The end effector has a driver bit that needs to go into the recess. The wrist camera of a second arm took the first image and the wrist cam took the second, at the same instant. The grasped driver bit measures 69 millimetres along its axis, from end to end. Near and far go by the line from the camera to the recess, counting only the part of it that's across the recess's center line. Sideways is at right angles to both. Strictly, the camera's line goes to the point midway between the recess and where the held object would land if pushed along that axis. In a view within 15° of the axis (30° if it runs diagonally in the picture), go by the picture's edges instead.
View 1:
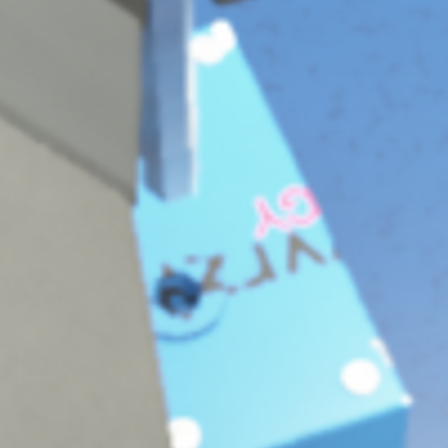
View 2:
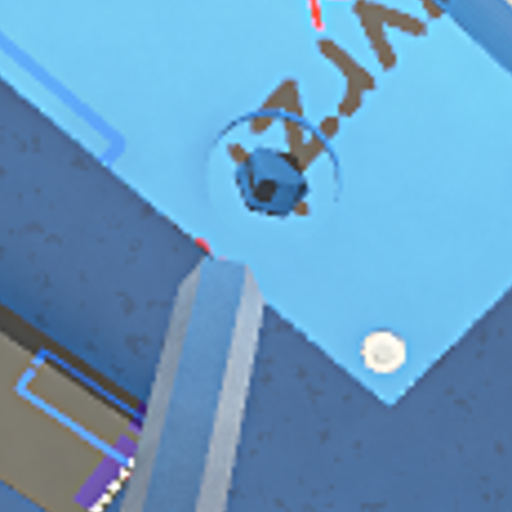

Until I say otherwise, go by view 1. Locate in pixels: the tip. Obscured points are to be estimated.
(170, 180)
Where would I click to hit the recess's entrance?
(177, 293)
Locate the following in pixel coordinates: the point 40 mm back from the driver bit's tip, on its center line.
(160, 25)
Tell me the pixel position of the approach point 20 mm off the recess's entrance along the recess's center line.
(172, 217)
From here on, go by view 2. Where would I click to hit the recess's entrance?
(271, 182)
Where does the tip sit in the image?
(222, 290)
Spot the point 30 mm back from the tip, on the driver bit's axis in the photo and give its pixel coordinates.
(182, 468)
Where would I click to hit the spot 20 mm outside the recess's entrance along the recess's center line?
(239, 253)
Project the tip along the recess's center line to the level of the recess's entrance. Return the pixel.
(271, 182)
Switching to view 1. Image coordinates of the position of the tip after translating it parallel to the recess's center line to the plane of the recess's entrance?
(177, 293)
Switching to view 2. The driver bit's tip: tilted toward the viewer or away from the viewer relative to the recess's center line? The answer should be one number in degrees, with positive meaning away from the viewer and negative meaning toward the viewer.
-4
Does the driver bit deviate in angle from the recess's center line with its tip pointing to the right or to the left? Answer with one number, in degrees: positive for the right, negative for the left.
-6
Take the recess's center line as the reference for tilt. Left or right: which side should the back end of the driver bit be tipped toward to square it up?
Left
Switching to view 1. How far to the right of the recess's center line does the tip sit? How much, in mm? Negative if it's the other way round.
0.0
